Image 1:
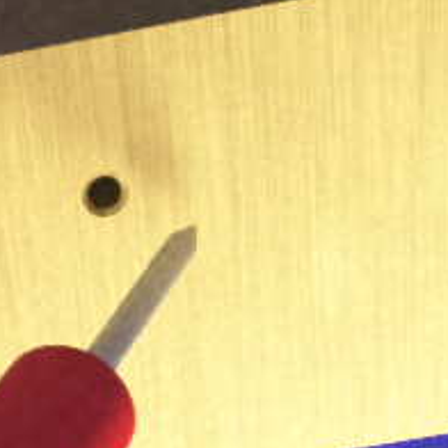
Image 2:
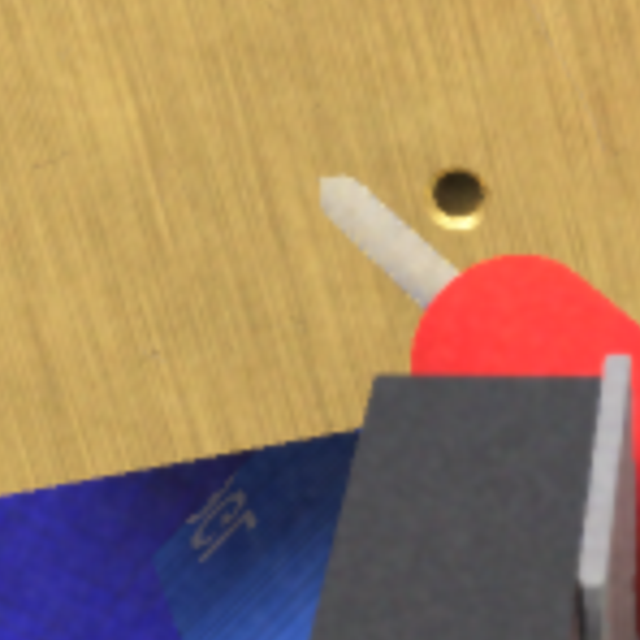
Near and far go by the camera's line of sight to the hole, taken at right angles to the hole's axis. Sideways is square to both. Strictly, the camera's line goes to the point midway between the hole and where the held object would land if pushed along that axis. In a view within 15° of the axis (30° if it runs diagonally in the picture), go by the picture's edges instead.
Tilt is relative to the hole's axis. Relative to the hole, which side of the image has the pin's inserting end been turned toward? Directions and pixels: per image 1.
Right

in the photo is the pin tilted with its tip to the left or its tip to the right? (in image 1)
right

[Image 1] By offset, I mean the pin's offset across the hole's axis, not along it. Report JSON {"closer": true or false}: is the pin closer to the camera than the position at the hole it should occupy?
{"closer": false}

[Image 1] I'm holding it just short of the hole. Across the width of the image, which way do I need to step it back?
To the left.
